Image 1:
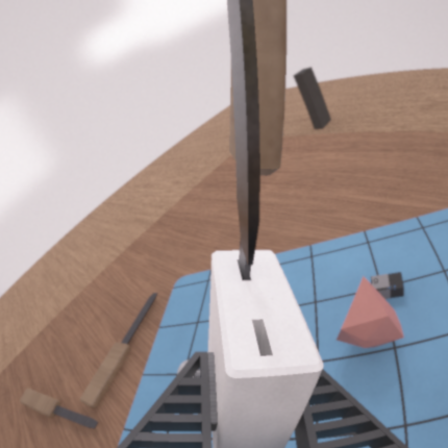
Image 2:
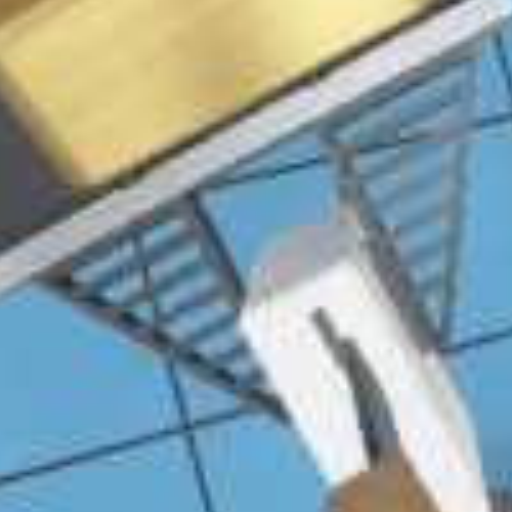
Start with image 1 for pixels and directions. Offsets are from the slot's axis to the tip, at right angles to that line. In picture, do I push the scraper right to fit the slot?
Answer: Yes
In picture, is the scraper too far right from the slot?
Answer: No
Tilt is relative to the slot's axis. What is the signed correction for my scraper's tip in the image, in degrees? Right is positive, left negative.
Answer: -4°
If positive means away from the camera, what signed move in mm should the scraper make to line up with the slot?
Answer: +3 mm
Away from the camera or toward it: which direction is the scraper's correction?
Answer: Away from the camera.
